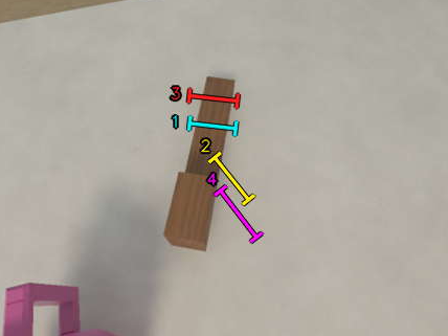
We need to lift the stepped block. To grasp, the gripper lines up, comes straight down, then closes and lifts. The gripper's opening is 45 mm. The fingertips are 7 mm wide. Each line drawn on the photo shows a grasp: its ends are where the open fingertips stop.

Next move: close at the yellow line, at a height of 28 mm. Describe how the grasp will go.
The fingers miss it, and close on air.
